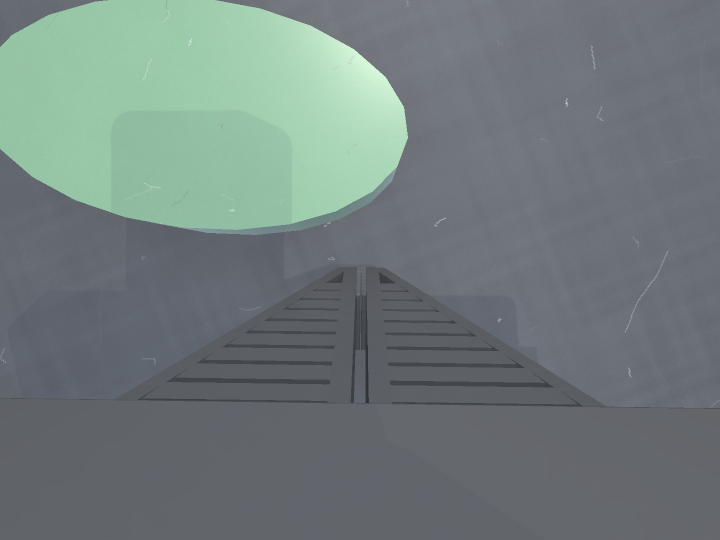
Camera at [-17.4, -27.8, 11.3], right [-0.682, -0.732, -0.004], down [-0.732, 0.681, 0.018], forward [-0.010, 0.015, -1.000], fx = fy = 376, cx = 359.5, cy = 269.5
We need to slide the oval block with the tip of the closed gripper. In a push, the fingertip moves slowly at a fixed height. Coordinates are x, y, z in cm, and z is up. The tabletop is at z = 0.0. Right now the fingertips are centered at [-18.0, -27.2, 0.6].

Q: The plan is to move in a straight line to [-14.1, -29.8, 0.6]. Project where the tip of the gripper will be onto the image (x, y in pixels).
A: [334, 126]

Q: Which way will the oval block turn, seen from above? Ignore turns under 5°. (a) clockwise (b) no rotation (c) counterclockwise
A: c

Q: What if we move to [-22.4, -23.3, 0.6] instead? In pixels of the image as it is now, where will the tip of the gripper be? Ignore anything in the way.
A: [367, 496]

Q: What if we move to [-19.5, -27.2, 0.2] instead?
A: [395, 329]
